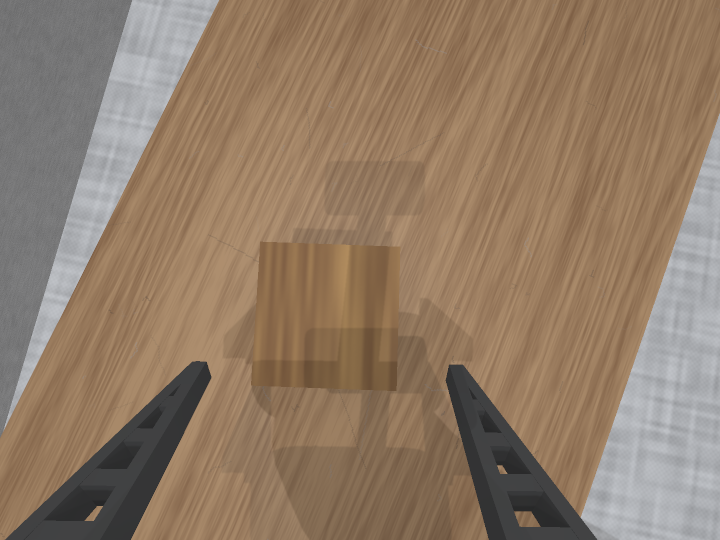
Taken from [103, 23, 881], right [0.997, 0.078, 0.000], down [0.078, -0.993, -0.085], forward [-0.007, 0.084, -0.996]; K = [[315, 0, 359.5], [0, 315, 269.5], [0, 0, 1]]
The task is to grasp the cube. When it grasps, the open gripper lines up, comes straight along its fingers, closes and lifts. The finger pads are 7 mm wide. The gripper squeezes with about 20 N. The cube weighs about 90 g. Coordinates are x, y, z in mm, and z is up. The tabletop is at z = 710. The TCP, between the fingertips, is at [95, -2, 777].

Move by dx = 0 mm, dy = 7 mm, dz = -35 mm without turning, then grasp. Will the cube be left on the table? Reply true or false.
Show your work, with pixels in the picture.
Open fingertips: [247, 335] and [425, 337]
Their height above the table: 32 mm
Way in: clear.
The fingers overlap it by 27 mm from their tips.
Width at the pads: 52 mm
Once gripped, the pads press on it head-on.
Weight: about 90 g
Center of mass: [333, 311]
The pads can hold that.
Answer: false

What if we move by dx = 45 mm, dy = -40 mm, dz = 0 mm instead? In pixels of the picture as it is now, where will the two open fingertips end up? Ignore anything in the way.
[335, 512] and [582, 515]

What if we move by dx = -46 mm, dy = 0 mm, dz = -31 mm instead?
[136, 343] and [318, 346]

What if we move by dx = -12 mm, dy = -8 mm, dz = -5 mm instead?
[178, 387] and [406, 390]

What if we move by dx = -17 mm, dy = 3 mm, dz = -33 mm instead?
[207, 342] and [386, 344]

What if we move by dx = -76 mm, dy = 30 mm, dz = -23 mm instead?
[59, 266] and [249, 268]

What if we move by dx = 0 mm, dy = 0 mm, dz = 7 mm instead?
[198, 374] and [453, 378]

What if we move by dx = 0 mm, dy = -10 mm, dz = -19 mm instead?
[229, 384] and [432, 387]
